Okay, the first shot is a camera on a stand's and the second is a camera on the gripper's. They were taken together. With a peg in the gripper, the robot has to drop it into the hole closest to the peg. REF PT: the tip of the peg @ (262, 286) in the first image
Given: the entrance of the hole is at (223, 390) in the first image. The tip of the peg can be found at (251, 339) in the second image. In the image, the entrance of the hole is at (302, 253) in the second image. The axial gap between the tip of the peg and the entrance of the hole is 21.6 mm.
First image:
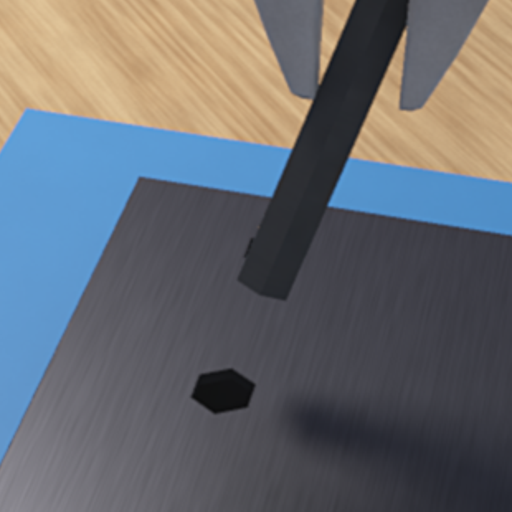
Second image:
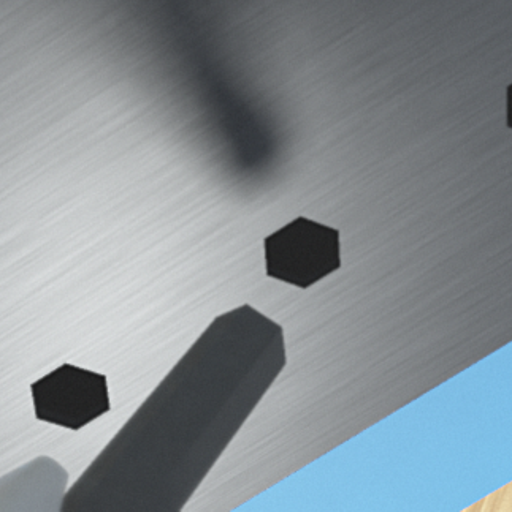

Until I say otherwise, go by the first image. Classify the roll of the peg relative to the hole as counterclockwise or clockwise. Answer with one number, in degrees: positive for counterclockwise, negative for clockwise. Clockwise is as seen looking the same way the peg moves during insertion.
3
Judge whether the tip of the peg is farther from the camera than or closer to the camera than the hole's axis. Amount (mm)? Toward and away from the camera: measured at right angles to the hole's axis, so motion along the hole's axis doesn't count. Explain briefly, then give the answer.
The first image: tip at (262, 286), hole at (223, 390)
The second image: tip at (251, 339), hole at (302, 253)
Let g be the gap along the axis, d the offset away from the first image's camera, and s the offset to the right in the first image
s ≈ 7.2 mm
In the first image it looks 19.1 mm out along the axis: 0.71 g + 0.71 d - 0.01 s = 19.1
In the second image it looks -8.8 mm across the axis (right is positive): -0.79 d - 0.61 s = -8.8
Solving: g = 21.4 mm, d = 5.6 mm
Final answer: Farther, 5.6 mm
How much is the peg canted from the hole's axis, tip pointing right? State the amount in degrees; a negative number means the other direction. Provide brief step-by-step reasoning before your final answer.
Tip at (262, 286)
50 mm back along its center line: (373, 29)
If it were straight, that would be at (267, 49)
The difference has a component of 110.2 px right
At about 6.06 px/mm, that's 110.2 / 6.06 = 18.2 mm
Its back end leans asin(18.2 / 50) = 21° that way, so its tip points left
Final answer: -21
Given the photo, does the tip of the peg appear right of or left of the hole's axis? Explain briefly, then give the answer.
Tip at (262, 286), hole at (223, 390)
Gap along the axis ≈ 21.6 mm
Pushed straight in, it lands at (261, 370)
Its miss has a component of 37.7 px right
Scale that way ≈ 5.24 px/mm
Offset = 37.7 / 5.24 = 7.2 mm
Final answer: Right
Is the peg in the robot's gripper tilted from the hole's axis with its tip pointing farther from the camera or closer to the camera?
Closer
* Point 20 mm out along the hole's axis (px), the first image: (223, 312)
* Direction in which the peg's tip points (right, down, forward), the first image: [-0.38, 0.85, 0.38]
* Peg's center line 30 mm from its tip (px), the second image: (133, 490)
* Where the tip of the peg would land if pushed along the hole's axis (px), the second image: (241, 251)
